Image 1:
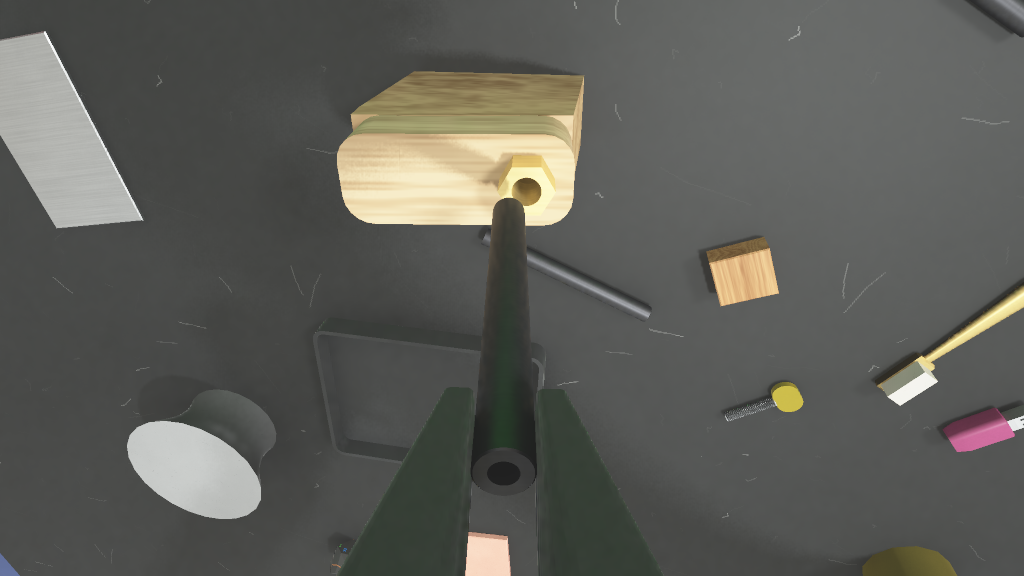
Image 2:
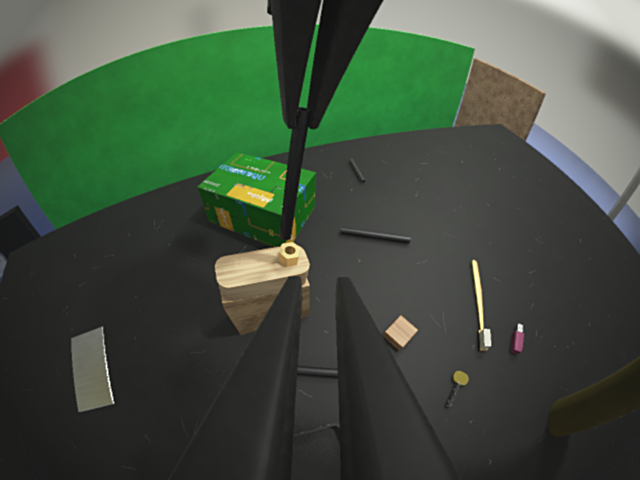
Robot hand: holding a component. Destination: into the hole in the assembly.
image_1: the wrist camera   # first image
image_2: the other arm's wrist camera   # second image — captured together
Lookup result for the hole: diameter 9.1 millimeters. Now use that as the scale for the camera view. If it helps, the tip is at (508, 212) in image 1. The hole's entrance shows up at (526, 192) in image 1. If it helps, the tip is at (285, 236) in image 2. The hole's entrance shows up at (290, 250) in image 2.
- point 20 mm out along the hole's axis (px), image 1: (525, 219)
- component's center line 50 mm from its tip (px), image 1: (507, 304)
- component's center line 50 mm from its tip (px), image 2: (292, 178)
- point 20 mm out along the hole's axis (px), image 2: (291, 232)
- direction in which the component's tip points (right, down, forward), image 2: [-0.18, 0.73, 0.66]
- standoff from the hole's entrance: 16.8 mm
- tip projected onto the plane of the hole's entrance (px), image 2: (284, 250)
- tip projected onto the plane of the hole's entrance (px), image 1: (511, 189)

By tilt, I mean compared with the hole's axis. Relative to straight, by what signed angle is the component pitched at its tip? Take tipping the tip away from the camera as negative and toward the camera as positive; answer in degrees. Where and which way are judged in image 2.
+3.2°

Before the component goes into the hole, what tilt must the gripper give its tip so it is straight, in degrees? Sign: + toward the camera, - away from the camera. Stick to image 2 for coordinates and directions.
-3.2°

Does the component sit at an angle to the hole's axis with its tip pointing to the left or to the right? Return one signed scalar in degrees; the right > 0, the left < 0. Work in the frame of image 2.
-1.1

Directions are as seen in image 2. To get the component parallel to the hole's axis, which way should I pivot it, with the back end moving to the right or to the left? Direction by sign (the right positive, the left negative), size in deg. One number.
-1.1

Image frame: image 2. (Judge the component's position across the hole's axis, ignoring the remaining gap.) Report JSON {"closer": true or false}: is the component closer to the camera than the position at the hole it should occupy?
{"closer": true}

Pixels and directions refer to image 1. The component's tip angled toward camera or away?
away
